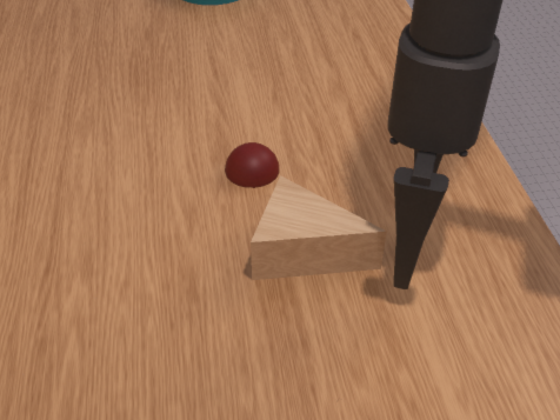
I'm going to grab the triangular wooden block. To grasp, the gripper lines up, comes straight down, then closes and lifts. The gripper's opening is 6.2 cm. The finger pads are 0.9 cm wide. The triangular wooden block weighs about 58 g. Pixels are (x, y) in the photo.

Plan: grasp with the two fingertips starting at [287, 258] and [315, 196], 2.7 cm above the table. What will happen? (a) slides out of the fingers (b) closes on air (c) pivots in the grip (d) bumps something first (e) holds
e
